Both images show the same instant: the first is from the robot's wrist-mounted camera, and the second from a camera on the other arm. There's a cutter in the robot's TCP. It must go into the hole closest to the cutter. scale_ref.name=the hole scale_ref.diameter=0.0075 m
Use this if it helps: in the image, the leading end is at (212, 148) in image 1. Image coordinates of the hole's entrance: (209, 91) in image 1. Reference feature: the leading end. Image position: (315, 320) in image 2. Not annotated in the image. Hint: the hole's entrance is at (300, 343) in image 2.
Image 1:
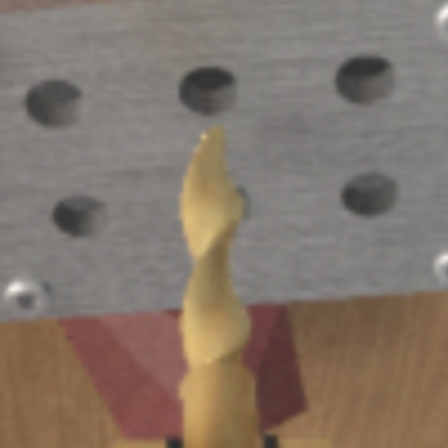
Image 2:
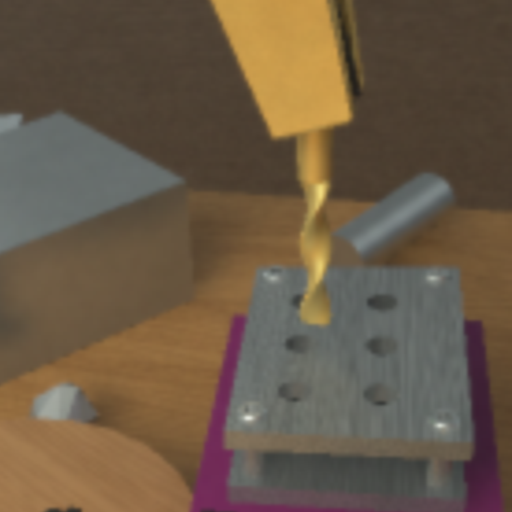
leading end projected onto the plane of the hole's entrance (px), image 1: (213, 113)
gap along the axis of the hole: 6.6 mm
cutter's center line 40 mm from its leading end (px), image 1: (219, 414)

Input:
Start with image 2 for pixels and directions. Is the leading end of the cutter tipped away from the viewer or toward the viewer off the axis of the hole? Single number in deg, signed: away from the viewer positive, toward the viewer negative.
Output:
-1

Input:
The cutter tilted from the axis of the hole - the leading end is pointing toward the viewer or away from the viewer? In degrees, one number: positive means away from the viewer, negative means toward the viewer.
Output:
-1
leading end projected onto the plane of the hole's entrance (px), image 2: (315, 343)
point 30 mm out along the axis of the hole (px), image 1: (207, 272)

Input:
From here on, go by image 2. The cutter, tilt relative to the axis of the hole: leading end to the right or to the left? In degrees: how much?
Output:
right, 1 degree
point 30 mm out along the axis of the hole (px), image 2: (300, 231)
